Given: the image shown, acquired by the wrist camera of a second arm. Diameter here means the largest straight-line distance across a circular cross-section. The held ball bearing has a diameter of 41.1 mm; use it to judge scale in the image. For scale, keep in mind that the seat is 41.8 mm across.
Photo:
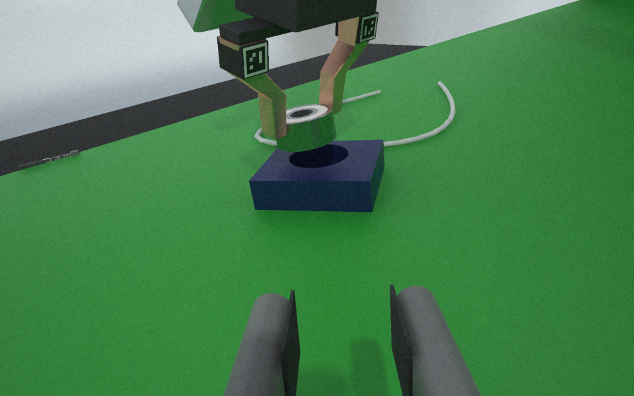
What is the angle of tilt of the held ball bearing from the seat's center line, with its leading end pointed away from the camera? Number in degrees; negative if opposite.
-0.8
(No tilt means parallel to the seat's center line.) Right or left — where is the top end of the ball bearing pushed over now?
It is pushed over to the left.
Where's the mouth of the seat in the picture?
[318, 155]
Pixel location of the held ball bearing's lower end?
[306, 139]
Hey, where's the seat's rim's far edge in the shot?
[317, 144]
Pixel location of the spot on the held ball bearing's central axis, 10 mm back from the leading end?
[304, 125]
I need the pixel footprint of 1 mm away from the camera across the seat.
0.5
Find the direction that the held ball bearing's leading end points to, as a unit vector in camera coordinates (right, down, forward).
[0.18, 0.88, 0.45]
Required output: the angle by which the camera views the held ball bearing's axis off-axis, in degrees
71.2
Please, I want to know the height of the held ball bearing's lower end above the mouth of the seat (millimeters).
14
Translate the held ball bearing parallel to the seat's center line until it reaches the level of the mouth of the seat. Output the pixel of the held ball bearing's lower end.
[309, 158]
